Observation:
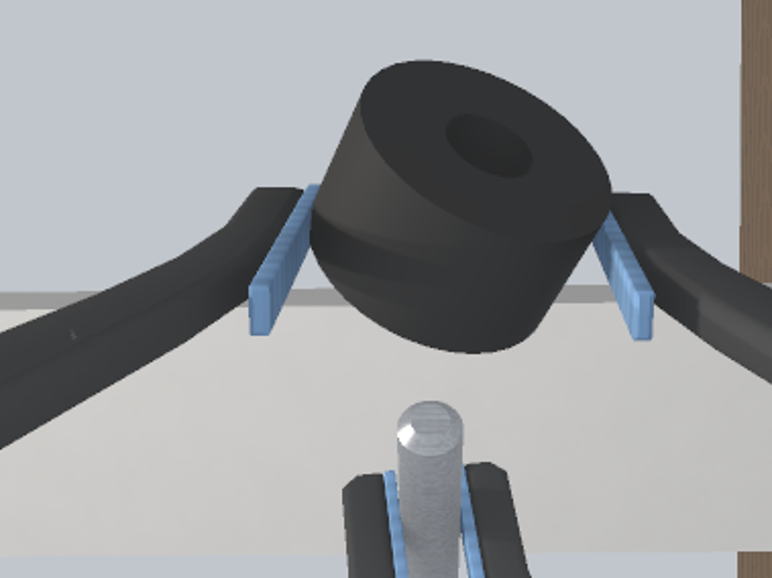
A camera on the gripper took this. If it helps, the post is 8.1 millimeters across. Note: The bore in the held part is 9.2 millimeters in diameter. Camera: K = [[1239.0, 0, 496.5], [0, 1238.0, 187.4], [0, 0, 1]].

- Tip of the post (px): (430, 420)
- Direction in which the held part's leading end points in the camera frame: [-0.40, 0.73, 0.55]
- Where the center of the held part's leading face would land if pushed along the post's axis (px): (429, 433)
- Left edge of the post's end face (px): (410, 420)
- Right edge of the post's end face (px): (450, 419)
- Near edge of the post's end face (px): (430, 436)

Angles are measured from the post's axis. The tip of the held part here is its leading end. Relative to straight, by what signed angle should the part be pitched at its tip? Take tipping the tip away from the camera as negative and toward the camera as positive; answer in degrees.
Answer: -7°

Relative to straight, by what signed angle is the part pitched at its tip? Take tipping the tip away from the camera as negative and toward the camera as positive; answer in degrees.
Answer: +7°

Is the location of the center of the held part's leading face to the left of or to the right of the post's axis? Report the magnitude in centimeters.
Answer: Left, 0.01 cm
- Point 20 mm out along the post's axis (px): (430, 313)
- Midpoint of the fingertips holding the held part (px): (454, 204)

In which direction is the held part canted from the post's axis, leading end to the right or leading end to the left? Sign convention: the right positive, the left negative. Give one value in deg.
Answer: -22

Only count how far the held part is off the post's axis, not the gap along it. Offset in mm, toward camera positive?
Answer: 1.9 mm

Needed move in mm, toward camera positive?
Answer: -1.9 mm
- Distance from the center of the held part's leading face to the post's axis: 0.19 cm
